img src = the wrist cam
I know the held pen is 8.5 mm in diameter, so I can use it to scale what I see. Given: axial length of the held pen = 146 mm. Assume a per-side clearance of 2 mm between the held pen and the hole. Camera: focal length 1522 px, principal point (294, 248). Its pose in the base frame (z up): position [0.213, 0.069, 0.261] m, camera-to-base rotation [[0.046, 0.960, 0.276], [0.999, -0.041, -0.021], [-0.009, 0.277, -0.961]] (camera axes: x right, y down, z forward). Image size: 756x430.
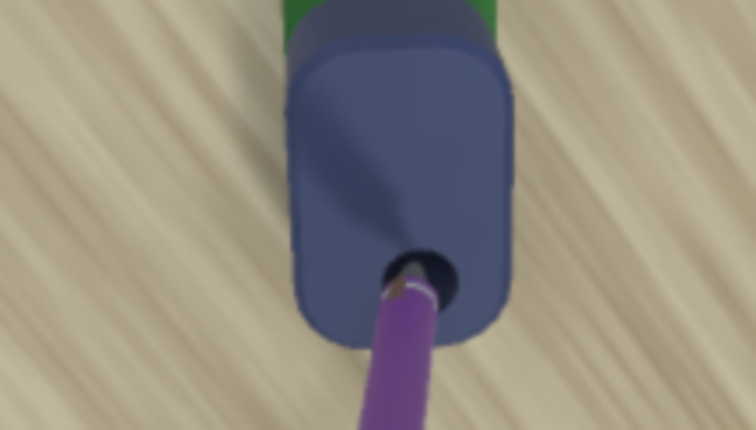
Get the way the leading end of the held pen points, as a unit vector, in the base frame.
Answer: [-0.15, 0.13, -0.98]
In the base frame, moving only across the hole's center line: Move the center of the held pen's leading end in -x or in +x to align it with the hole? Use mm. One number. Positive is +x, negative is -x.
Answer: +5.1
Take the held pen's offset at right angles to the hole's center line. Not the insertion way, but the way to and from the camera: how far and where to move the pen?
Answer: 5.2 mm farther from the camera
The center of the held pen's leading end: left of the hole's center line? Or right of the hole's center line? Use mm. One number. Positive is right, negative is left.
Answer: -0.1
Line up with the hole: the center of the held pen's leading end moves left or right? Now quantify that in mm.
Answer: 0.1 mm right
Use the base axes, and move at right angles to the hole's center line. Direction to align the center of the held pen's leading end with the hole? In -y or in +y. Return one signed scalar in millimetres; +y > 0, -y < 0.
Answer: +0.8
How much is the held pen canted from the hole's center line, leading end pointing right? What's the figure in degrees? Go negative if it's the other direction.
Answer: +7
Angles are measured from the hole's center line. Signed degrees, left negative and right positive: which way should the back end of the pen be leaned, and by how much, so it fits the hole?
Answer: +7°
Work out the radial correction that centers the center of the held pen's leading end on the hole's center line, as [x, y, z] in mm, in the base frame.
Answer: [5.1, 0.8, -0.8]
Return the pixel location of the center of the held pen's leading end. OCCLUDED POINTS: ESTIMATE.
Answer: (415, 259)
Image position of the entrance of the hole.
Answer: (419, 284)
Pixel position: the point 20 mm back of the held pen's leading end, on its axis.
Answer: (407, 318)
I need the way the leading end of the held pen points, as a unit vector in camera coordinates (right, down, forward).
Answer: [0.13, -0.42, 0.90]
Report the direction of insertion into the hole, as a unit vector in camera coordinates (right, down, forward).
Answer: [0.00, -0.43, 0.91]
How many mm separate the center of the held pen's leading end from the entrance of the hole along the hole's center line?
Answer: 1.5 mm
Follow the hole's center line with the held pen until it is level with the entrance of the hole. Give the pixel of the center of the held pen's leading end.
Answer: (414, 255)
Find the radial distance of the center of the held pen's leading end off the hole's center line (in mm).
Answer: 5.2
